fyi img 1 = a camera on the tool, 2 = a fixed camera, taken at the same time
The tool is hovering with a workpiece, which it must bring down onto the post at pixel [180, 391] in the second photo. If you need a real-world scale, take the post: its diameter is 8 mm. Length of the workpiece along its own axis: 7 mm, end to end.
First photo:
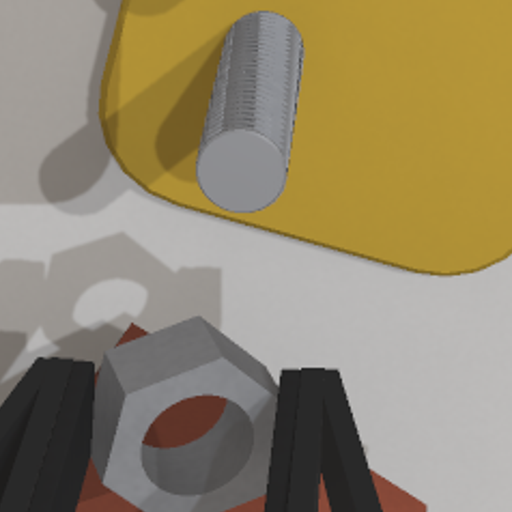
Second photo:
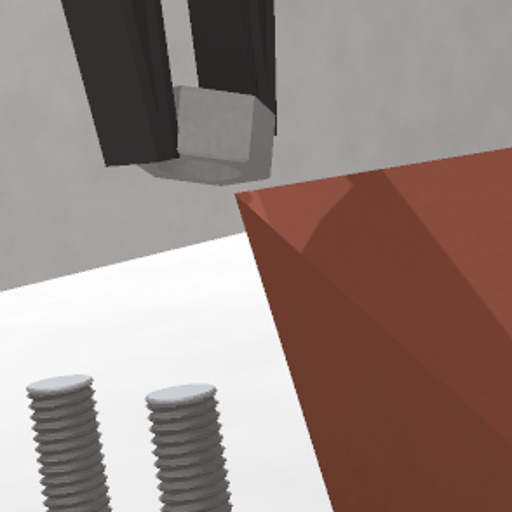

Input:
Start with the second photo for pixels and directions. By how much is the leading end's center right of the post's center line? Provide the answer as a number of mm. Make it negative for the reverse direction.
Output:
5.1
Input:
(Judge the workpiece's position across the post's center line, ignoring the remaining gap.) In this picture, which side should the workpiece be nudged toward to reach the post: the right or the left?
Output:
It should be nudged toward the left.
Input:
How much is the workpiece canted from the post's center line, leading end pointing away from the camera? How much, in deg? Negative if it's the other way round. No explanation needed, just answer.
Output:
-17
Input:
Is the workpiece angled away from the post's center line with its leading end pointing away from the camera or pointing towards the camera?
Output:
Towards
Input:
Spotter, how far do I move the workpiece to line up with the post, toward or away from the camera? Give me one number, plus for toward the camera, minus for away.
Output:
-7.5 mm
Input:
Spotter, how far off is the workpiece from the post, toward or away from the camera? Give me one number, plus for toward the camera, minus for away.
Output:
+7.5 mm
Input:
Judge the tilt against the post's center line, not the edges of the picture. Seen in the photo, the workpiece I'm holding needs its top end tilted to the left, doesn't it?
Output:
Yes
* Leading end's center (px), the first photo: [173, 399]
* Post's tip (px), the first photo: [240, 172]
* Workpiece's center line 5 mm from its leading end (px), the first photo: [191, 433]
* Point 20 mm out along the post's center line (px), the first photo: [220, 279]
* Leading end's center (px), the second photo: [199, 170]
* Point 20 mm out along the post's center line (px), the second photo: [154, 206]
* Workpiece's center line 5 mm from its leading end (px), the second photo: [203, 122]
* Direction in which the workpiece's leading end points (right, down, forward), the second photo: [-0.08, 0.98, -0.15]
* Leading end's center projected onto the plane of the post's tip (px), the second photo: [229, 398]
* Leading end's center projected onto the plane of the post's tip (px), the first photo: [202, 261]
